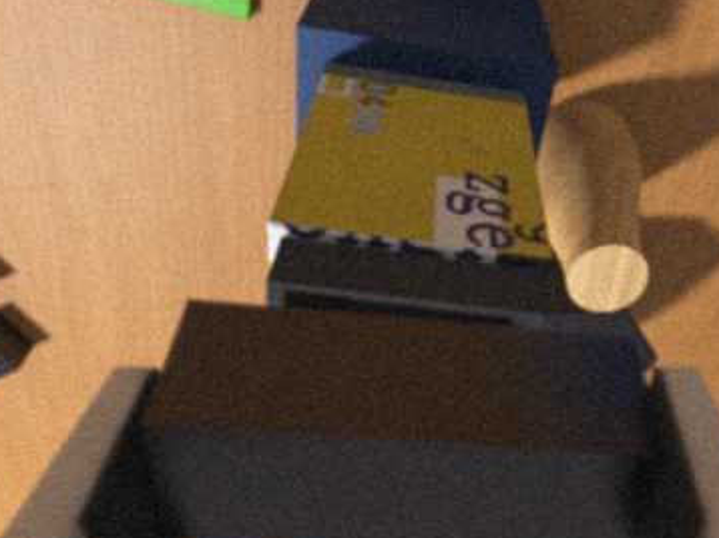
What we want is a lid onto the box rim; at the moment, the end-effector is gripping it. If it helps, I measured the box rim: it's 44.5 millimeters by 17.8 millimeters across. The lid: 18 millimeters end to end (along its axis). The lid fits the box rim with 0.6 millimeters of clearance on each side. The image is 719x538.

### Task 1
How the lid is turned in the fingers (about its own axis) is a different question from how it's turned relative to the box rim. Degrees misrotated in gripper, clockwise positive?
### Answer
+9.1°
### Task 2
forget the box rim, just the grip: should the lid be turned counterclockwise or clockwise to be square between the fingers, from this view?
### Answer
counterclockwise
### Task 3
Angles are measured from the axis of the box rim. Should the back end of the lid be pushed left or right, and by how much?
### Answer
Left, 2.6°
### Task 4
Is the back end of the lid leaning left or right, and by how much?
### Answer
Right, 2.6°
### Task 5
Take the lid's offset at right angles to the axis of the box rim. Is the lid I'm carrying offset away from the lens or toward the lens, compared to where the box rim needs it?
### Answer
It's offset toward the lens.
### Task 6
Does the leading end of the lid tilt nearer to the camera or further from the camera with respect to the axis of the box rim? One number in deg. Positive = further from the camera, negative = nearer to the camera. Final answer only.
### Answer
-0.7
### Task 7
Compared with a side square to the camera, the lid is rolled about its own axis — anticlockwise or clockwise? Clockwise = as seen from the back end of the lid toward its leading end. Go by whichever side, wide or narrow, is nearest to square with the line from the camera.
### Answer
clockwise
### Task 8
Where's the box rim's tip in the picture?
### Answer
(403, 341)
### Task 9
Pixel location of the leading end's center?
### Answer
(409, 388)
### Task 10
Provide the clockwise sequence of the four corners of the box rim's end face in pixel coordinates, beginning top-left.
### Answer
(265, 281), (545, 315), (522, 393), (268, 365)
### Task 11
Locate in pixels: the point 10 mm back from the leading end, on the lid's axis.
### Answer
(409, 452)
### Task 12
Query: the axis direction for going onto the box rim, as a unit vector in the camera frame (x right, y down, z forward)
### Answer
[-0.01, -0.67, 0.74]
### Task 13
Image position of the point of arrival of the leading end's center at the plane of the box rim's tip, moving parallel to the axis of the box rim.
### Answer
(418, 251)
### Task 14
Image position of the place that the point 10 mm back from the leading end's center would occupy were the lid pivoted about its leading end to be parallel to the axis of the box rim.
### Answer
(405, 451)
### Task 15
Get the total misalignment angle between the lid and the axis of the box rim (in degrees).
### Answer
2.7
